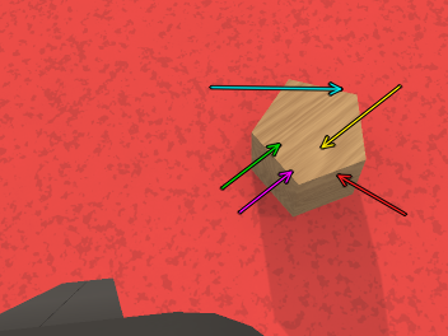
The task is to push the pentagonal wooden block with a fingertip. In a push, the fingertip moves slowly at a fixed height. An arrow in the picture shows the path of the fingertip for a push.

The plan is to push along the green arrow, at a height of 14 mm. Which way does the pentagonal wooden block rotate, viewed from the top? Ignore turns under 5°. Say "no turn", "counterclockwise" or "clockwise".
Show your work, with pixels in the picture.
The push goes from (222, 188) to (278, 144).
In the picture, it goes mostly right.
The center of mass is at (308, 148). Projected to the push's height, it's at (307, 153).
The push's line passes above the center of mass.
Pushing right, above the center of mass, turns it clockwise.
Answer: clockwise
